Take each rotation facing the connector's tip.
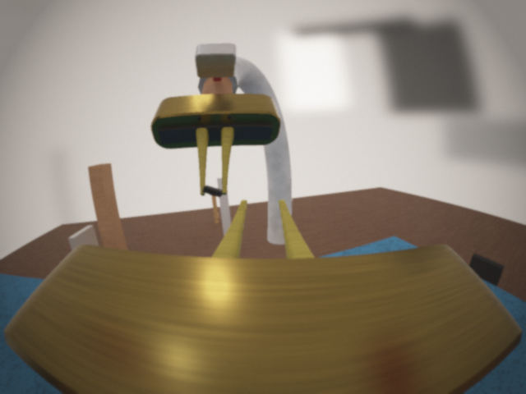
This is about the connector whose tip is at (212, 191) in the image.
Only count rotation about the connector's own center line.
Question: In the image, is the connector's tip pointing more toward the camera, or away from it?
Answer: toward

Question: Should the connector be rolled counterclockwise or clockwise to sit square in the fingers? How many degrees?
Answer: 20° counterclockwise
